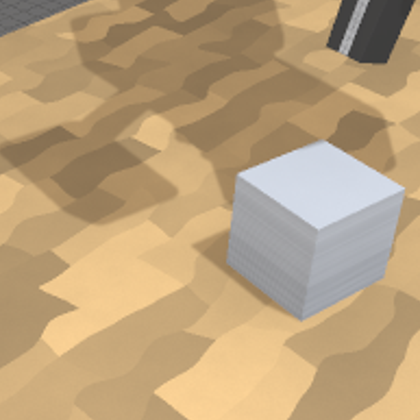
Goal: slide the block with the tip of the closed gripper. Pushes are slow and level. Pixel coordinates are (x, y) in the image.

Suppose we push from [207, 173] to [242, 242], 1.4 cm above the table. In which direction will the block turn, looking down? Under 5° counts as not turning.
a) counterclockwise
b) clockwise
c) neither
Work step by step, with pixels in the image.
In the image, it goes mostly down.
The center of mass is at [312, 227]. Projected to the push's height, it's at [309, 240].
The push's line passes left of the center of mass.
Pushing down, left of the center of mass, turns it counterclockwise.
Answer: a
